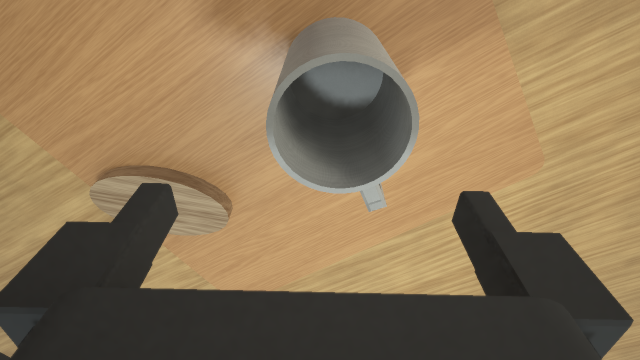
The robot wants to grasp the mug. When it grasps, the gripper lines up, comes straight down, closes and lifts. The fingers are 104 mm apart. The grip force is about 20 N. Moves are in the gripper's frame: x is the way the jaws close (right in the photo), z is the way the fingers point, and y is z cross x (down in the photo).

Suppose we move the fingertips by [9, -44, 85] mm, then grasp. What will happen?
It slips out as the fingers close.
